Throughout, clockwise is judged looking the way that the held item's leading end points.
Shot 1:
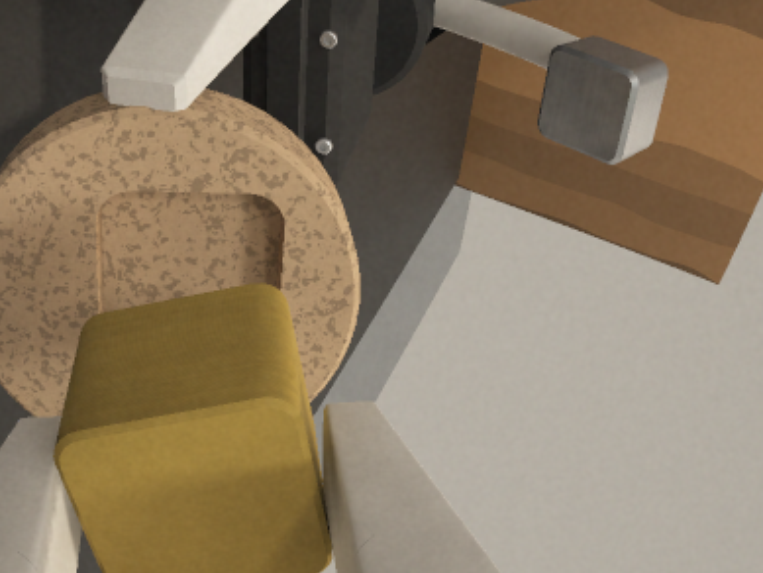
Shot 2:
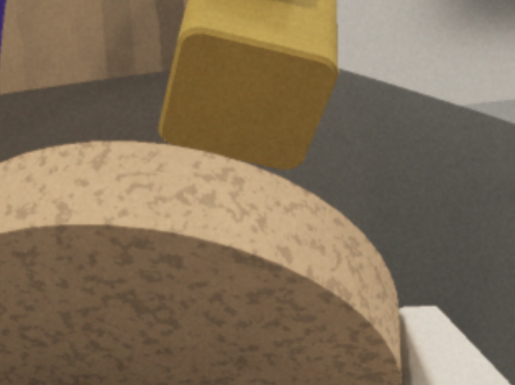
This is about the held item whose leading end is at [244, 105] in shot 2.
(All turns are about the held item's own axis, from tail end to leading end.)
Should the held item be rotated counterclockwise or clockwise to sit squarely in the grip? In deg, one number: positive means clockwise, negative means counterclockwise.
9.8

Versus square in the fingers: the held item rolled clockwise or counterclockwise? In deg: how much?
Counterclockwise, 9.8°
